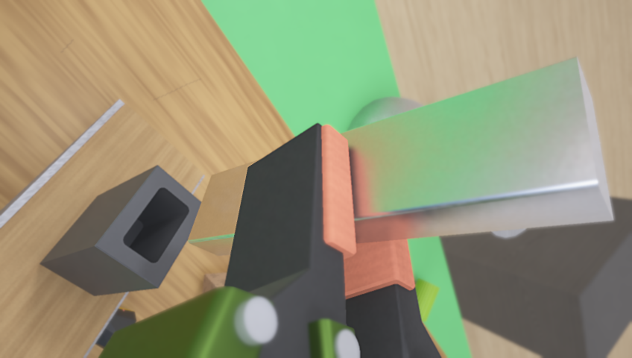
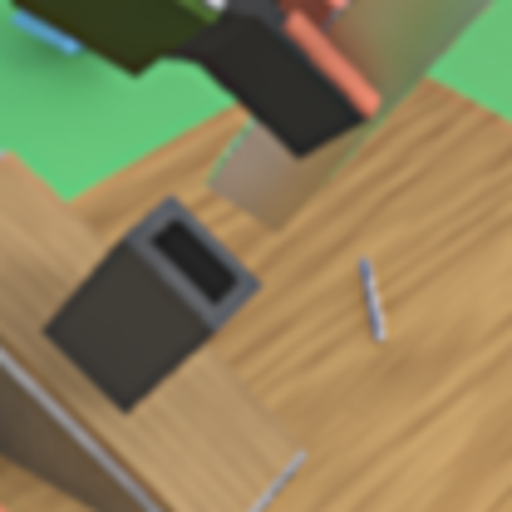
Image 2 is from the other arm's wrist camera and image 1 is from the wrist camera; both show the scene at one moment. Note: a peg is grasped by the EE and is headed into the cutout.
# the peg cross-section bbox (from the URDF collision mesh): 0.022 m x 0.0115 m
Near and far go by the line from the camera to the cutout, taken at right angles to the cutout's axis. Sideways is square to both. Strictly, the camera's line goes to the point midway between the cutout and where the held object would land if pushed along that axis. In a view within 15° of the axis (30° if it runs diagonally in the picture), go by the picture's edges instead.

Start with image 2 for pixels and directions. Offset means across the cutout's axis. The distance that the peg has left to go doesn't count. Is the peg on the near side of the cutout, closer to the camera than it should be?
Yes

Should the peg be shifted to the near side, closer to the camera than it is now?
No

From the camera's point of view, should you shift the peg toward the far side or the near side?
The far side

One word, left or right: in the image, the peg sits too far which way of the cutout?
left

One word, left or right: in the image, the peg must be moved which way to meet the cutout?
right

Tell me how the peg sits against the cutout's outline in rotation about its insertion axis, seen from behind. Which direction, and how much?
Counterclockwise, 13 degrees

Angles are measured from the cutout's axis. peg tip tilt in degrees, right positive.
3

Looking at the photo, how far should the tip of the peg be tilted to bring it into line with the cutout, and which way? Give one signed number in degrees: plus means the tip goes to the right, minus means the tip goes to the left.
-3°

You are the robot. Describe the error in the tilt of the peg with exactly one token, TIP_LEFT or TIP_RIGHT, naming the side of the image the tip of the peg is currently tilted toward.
TIP_RIGHT
